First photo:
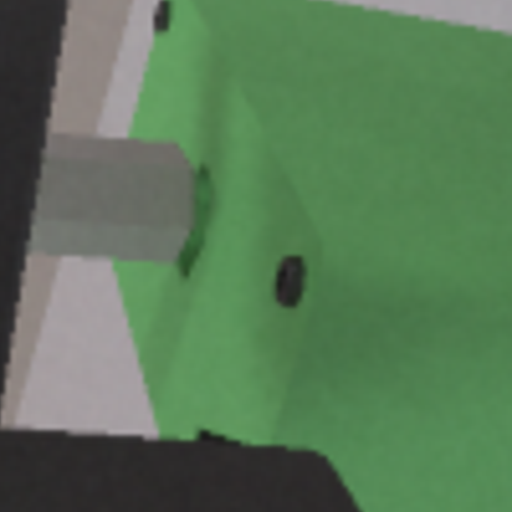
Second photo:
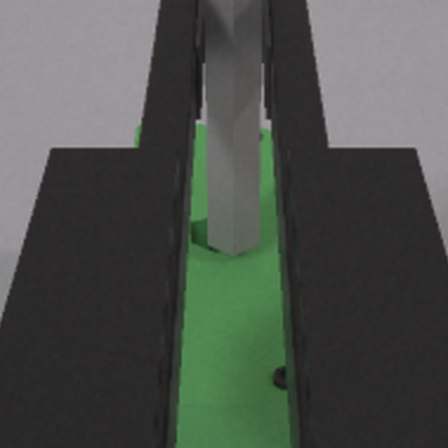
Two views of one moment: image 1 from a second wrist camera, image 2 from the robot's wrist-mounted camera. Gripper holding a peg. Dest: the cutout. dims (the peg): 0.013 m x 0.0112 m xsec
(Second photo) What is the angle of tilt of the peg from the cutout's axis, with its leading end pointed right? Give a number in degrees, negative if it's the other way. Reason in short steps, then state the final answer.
Leading end at (233, 235)
50 mm back along its center line: (233, 44)
If it were straight, that would be at (251, 29)
The difference has a component of 16.7 px left
At about 4.88 px/mm, that's 16.7 / 4.88 = 3.4 mm
Its back end leans asin(3.4 / 50) = 4° that way, so its leading end points right
Final answer: 4

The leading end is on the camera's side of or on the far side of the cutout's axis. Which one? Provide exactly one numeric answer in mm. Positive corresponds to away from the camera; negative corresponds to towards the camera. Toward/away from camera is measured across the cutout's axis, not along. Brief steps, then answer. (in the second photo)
The second photo: leading end at (233, 235), cutout at (216, 232)
The first photo: leading end at (181, 203), cutout at (193, 221)
Let g be the gap along the axis, d the offset away from the second photo's camera, and s the offset to the right in the second photo
s ≈ 3.9 mm
In the second photo it looks -0.3 mm out along the axis: 0.8 g + 0.6 d - 0.01 s = -0.3
In the first photo it looks 1.5 mm out along the axis: 0.98 g + 0.2 d - 0.1 s = 1.5
Solving: g = 2.8 mm, d = -4.1 mm
Final answer: -4.1

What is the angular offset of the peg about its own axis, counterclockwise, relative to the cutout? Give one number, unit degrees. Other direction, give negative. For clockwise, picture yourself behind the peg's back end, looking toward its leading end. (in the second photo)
-2

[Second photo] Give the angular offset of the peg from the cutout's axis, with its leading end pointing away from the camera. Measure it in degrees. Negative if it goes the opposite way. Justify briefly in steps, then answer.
If it were straight, the peg would be seen about 53° from end-on
It's seen about 45° from end-on
Its back end leans 53 - 45 = 8° towards the camera, so its leading end points away from the camera
Final answer: 8

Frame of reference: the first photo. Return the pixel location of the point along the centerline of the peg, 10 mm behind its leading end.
(87, 196)

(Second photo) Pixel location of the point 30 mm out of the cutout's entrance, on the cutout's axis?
(226, 114)

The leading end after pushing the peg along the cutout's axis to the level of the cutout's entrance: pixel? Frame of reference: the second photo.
(232, 246)

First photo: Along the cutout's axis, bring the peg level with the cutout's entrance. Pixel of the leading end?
(207, 208)
